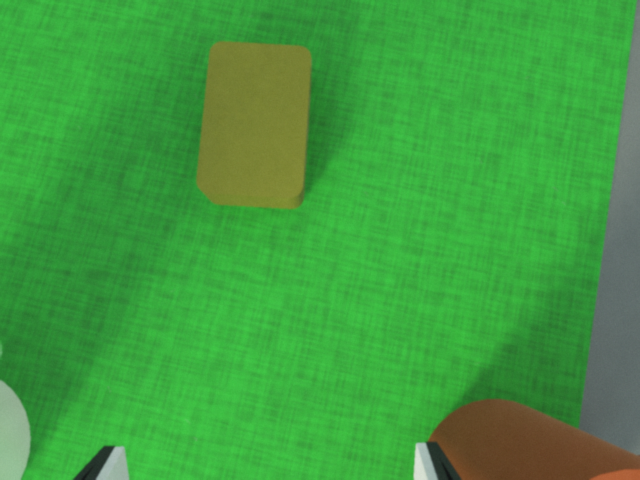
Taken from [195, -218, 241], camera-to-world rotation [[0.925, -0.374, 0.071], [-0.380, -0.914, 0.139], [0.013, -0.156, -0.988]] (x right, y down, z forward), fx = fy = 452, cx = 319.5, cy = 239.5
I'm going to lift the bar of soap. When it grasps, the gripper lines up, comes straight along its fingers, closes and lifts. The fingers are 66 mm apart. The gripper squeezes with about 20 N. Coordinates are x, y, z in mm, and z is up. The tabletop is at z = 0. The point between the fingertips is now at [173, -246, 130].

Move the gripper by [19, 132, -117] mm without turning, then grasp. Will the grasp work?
No

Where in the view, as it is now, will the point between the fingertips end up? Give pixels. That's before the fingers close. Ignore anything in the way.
[234, 129]
